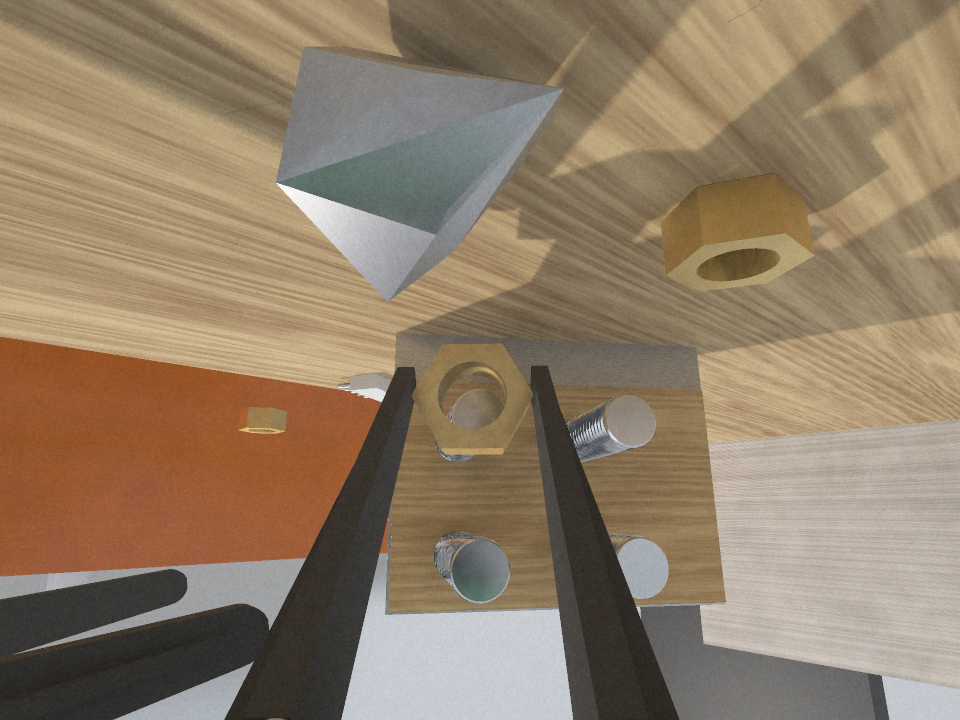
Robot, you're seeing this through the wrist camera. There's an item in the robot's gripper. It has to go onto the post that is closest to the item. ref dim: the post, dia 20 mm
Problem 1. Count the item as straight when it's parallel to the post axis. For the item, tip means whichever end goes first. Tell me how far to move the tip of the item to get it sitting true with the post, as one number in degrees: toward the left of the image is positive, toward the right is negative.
10.6°
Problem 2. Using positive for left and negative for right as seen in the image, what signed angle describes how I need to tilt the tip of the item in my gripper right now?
10.6°
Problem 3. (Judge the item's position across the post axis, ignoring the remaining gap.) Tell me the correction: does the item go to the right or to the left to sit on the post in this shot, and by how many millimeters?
To the right, 3 millimeters
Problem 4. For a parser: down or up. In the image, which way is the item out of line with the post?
up
